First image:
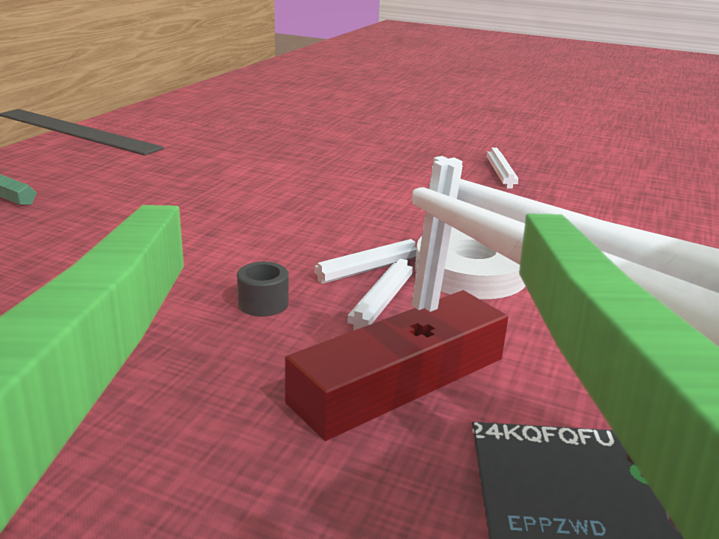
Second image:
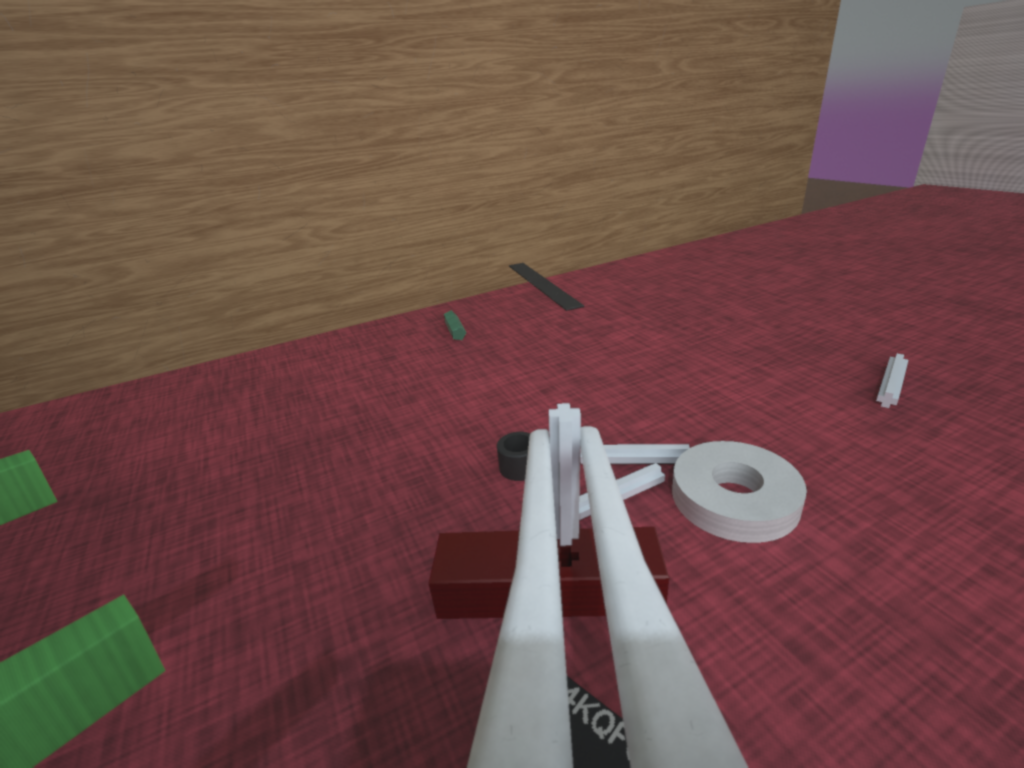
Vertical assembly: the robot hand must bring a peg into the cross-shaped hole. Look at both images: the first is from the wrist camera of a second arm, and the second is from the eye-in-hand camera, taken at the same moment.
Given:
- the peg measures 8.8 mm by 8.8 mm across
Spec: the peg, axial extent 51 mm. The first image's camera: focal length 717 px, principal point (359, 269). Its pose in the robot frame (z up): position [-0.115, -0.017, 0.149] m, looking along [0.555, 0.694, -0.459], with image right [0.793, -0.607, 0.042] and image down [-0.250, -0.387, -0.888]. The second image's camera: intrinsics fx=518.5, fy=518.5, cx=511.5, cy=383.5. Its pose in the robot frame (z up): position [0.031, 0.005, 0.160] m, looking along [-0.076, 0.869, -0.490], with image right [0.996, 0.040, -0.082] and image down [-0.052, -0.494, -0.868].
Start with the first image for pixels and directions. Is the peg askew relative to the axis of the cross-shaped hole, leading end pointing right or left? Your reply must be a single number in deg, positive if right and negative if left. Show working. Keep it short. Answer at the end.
Leading end at (424, 304)
50 mm back along its center line: (447, 163)
If it were straight, that would be at (438, 161)
The difference has a component of 9.4 px right
At about 3.32 px/mm, that's 9.4 / 3.32 = 2.8 mm
Its tail end leans asin(2.8 / 50) = 3° that way, so its leading end points left
Answer: -3

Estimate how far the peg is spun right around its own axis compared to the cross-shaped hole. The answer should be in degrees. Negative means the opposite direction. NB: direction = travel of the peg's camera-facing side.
1

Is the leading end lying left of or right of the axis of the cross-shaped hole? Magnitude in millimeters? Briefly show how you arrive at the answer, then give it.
Leading end at (424, 304), cross-shaped hole at (422, 330)
Gap along the axis ≈ 10.3 mm
Pushed straight in, it lands at (422, 330)
Its miss has a component of 0.1 px left
Scale that way ≈ 2.94 px/mm
Offset = 0.1 / 2.94 = 0.0 mm
Answer: 0.0 mm
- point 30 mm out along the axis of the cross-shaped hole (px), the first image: (429, 251)
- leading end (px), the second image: (565, 534)
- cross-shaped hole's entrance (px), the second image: (566, 556)
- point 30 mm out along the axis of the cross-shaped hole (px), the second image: (563, 489)
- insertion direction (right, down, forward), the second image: [0.08, 0.87, 0.49]
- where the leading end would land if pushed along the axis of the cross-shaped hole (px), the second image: (566, 556)
